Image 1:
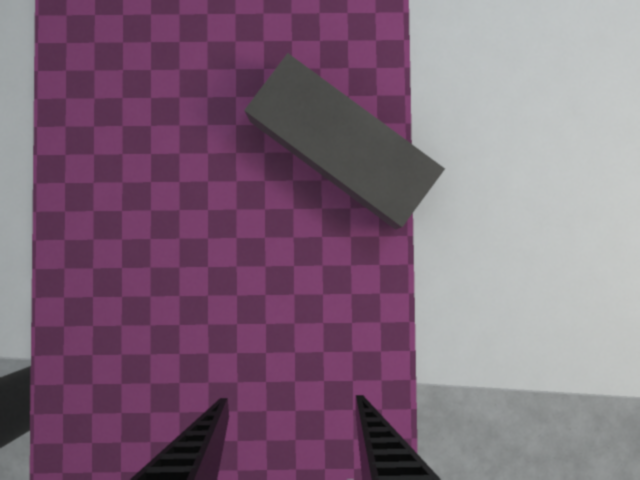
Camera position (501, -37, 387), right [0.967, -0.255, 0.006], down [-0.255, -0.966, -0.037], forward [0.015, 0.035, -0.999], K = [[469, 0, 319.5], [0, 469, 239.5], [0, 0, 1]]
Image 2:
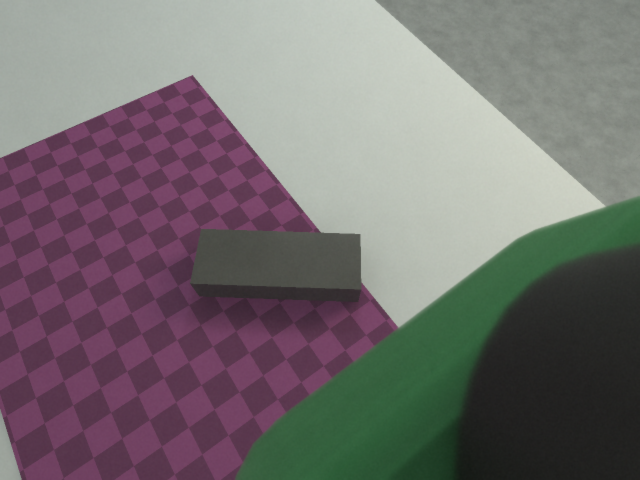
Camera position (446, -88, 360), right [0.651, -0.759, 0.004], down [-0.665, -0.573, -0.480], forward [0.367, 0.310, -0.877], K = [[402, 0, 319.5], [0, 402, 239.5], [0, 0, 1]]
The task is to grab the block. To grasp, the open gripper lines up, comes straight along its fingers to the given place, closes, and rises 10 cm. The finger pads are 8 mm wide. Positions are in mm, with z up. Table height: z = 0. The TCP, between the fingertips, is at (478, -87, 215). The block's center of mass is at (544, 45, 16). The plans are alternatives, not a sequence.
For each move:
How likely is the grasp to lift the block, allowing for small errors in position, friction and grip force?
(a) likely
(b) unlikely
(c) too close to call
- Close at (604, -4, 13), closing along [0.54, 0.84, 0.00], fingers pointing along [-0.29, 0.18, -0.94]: b
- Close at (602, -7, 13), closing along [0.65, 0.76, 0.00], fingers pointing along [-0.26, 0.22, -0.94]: b
